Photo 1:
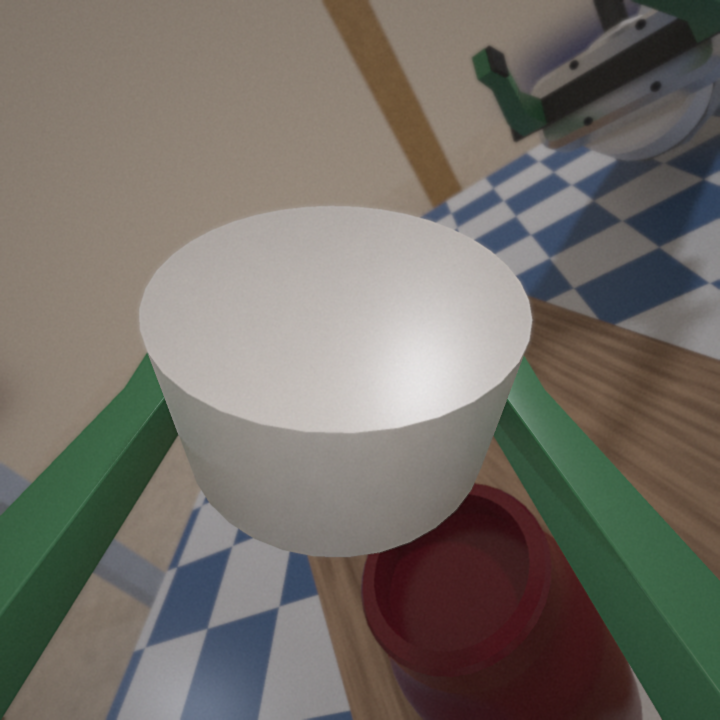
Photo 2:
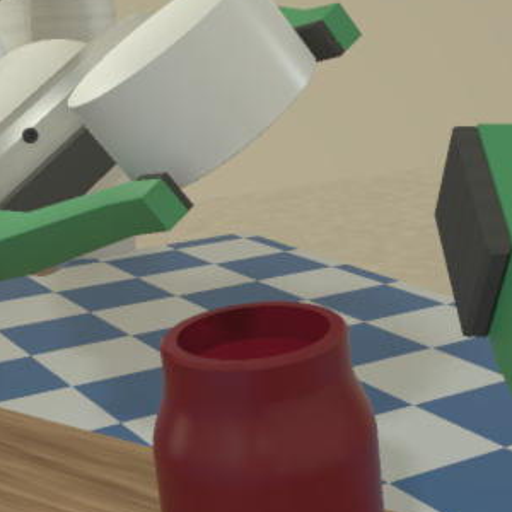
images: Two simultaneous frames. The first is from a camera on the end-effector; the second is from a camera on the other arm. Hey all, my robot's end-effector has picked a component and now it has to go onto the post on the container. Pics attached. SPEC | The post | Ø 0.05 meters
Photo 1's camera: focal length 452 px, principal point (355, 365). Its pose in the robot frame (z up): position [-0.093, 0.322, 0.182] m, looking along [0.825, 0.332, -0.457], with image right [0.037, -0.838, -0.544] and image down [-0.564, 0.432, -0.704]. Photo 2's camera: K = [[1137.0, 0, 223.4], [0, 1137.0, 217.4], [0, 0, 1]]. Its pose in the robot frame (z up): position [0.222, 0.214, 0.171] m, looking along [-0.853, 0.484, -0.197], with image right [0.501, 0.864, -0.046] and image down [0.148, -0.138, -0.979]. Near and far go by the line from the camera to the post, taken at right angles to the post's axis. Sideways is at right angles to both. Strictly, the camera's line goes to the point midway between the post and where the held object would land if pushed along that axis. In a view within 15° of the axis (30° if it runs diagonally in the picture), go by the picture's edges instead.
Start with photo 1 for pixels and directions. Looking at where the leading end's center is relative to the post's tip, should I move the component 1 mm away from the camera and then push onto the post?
No. Tilt the component's rear end 23° left and 23° away from the camera, pivoting on its leading end. Then make that move, and slide it straight on.
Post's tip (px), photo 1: (446, 562)
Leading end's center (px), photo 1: (338, 414)
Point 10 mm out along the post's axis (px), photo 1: (430, 540)
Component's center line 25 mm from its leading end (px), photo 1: (338, 308)
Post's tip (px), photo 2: (253, 331)
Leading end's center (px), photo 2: (226, 124)
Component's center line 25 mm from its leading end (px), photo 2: (165, 47)
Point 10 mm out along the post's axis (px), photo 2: (249, 295)
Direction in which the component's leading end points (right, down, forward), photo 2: [0.60, 0.74, 0.31]
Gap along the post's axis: 55 mm
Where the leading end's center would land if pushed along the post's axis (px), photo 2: (249, 330)
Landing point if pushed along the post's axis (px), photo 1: (448, 566)
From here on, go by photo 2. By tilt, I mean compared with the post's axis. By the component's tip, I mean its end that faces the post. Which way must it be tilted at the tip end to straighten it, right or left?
left
